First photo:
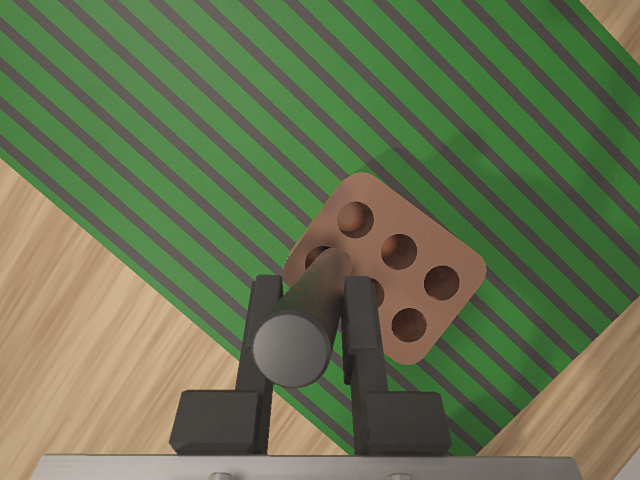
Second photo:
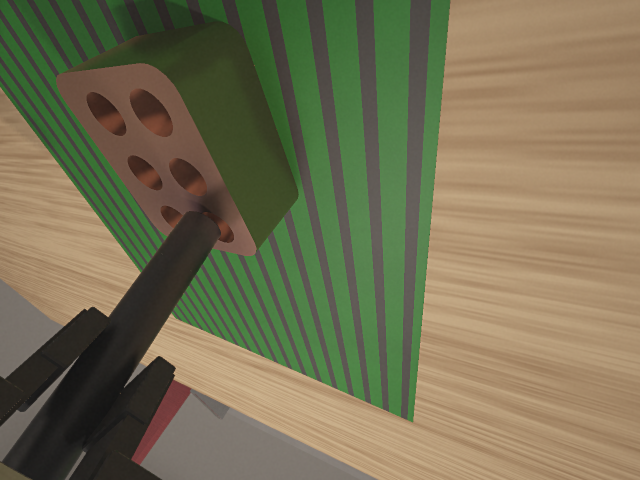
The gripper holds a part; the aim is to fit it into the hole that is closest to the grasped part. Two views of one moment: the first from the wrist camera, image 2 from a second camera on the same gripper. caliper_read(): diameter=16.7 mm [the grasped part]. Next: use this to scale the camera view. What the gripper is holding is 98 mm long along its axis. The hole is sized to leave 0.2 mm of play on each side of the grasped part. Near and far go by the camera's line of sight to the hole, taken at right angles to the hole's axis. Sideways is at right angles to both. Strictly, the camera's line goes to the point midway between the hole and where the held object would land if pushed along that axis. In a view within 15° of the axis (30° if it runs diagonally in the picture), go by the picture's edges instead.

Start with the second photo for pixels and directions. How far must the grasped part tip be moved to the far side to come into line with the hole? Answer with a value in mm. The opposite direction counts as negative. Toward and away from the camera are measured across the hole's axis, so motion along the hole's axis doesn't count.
0.2
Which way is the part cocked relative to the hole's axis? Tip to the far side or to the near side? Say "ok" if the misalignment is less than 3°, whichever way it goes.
ok
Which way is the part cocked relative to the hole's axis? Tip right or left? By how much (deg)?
8° left
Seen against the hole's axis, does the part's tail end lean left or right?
right
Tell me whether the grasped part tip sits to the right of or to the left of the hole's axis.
left
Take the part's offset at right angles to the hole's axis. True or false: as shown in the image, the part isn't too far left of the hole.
False
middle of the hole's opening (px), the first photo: (323, 264)
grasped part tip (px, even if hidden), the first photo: (334, 265)
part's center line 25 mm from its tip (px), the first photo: (328, 276)
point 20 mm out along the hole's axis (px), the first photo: (324, 272)
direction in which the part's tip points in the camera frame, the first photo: [0.13, -0.11, 0.99]
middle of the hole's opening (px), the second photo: (216, 227)
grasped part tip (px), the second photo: (203, 223)
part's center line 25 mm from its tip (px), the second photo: (169, 273)
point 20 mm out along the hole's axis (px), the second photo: (185, 262)
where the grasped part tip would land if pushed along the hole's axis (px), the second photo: (207, 219)
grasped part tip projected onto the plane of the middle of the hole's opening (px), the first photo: (333, 264)
